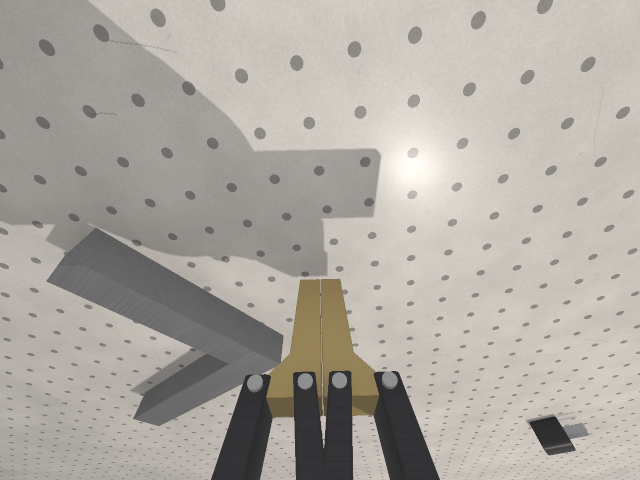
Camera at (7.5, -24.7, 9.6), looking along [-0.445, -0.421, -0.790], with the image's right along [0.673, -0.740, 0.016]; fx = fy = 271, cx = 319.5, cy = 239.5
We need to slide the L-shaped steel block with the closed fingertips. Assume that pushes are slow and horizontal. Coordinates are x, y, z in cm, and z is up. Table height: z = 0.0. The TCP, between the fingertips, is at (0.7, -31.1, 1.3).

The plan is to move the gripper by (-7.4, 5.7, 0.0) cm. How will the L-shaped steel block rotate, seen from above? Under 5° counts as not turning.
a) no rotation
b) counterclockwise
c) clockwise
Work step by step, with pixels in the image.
The push goes from (320, 291) to (130, 315).
In the image, it goes mostly left.
The center of mass is at (192, 355). Projected to the push's height, it's at (189, 361).
The push's line passes above the center of mass.
Pushing left, above the center of mass, turns it counterclockwise.
Answer: b

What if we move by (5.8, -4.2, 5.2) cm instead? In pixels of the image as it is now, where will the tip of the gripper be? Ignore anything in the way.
(583, 397)

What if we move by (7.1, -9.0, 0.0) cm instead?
(559, 299)

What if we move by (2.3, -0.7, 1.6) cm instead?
(375, 300)

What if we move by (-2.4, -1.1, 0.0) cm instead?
(305, 324)

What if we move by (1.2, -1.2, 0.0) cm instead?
(356, 289)
